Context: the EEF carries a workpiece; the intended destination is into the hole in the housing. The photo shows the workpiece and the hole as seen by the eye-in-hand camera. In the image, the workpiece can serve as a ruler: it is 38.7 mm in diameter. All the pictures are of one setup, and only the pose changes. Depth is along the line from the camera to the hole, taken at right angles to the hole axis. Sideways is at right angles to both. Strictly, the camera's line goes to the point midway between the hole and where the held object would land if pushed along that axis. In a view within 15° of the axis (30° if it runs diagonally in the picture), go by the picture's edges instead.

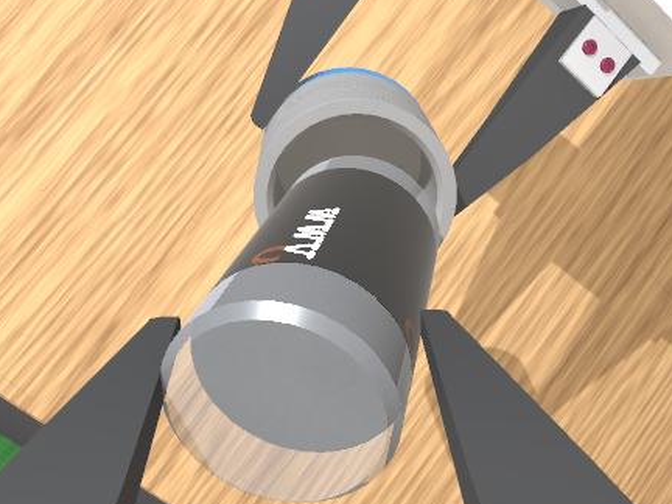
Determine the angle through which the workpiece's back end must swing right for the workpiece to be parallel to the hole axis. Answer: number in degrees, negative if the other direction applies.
14
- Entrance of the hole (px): (356, 201)
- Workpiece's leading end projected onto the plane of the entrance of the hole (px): (357, 212)
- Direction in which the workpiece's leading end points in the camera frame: [0.14, -0.46, 0.88]

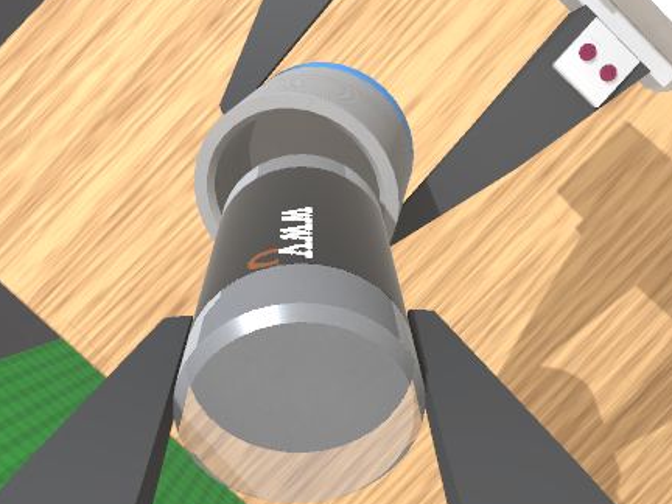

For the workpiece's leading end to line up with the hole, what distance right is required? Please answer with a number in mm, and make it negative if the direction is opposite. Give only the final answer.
-3.4

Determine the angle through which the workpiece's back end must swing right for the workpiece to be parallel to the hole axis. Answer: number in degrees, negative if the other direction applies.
-13
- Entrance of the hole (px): (295, 198)
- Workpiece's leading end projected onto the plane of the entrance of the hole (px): (309, 218)
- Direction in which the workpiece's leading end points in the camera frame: [-0.11, -0.47, 0.88]

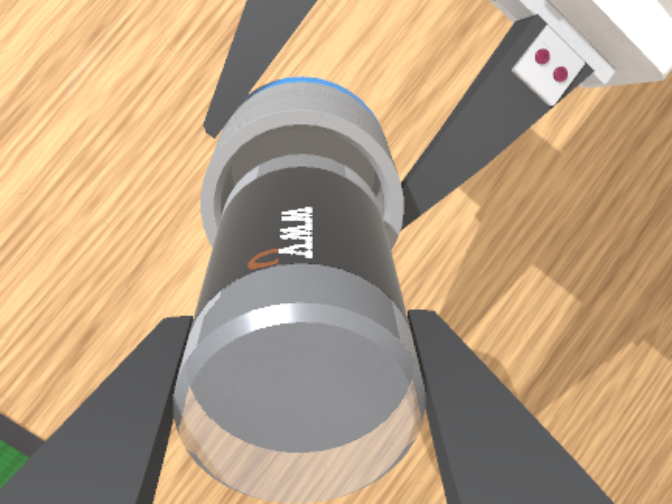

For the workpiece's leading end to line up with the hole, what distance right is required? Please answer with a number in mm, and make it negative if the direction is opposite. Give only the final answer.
0.0

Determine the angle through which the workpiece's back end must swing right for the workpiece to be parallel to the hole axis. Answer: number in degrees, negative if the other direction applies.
0
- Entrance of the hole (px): (303, 211)
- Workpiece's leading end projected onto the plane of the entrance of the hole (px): (303, 211)
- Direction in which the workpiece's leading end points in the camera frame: [-0.11, -0.47, 0.88]

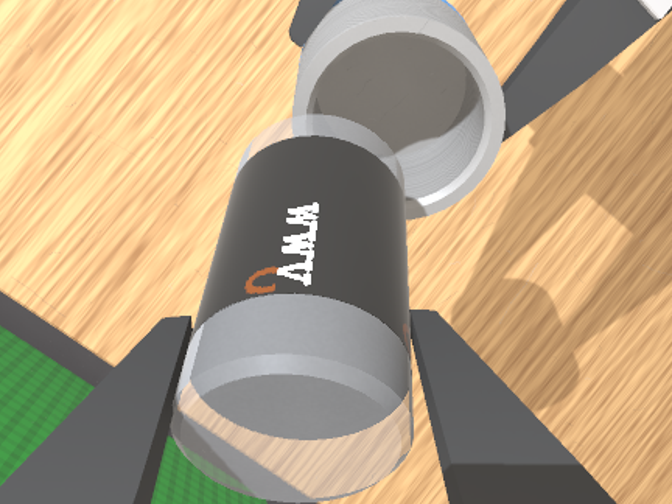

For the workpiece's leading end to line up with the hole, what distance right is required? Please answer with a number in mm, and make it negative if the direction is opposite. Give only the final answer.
19.3

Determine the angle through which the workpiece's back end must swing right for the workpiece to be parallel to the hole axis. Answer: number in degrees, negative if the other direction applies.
4
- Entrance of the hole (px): (399, 127)
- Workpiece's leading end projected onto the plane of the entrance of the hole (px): (322, 163)
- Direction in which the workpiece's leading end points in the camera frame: [-0.01, -0.67, 0.74]

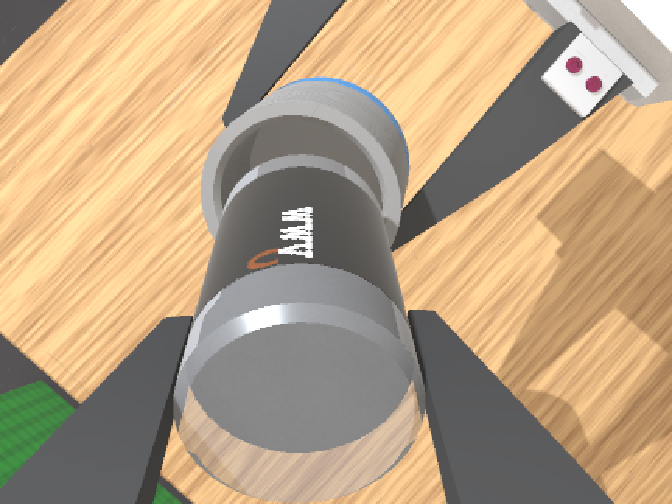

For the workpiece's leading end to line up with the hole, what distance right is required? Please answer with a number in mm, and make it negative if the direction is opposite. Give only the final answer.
-3.9

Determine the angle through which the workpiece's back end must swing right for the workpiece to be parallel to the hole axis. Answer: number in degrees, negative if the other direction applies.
-11
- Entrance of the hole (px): (299, 203)
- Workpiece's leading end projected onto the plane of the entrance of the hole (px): (311, 213)
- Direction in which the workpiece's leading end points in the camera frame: [-0.11, -0.47, 0.88]

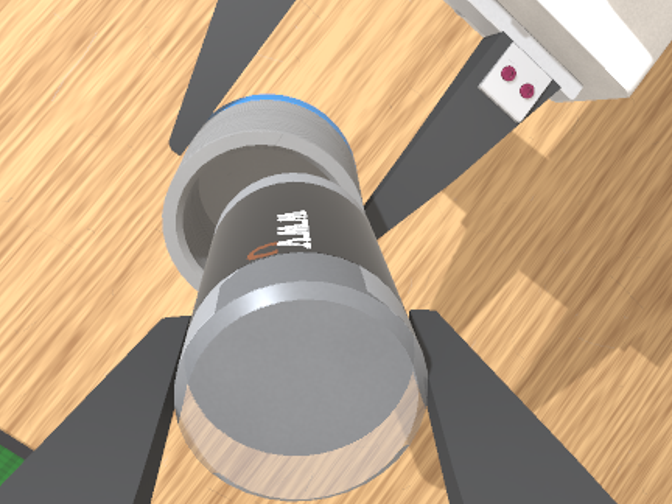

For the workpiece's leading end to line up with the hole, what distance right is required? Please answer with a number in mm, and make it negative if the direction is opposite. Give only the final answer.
-7.5

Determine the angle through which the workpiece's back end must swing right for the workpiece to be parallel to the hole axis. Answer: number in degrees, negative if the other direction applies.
-2
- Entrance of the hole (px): (265, 229)
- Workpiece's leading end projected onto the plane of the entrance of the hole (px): (295, 229)
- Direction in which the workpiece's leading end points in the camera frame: [-0.15, -0.37, 0.92]

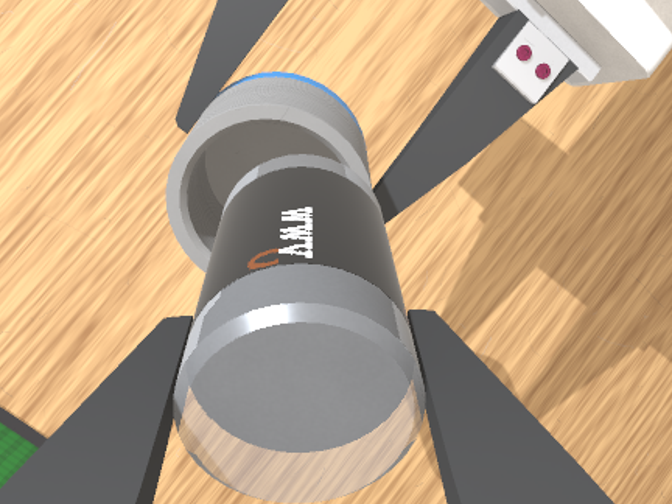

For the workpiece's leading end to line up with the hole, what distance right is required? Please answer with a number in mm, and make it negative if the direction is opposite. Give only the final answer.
-8.6

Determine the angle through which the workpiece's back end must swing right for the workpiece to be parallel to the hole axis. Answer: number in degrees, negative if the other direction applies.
-2
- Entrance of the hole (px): (271, 207)
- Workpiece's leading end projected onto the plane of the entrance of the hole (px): (305, 213)
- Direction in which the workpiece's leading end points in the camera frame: [-0.11, -0.47, 0.88]

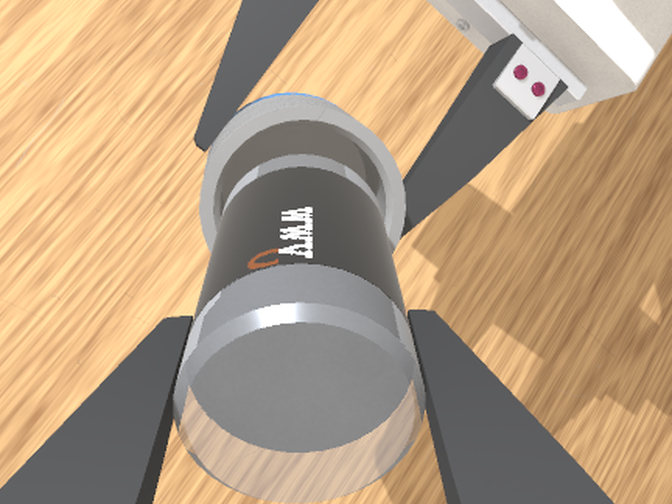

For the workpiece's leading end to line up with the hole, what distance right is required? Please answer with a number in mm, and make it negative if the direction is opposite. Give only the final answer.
2.0

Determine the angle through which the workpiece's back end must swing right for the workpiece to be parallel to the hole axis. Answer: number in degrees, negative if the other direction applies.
8
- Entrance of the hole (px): (305, 211)
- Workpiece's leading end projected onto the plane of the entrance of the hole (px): (300, 220)
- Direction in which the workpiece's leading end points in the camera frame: [-0.11, -0.47, 0.88]
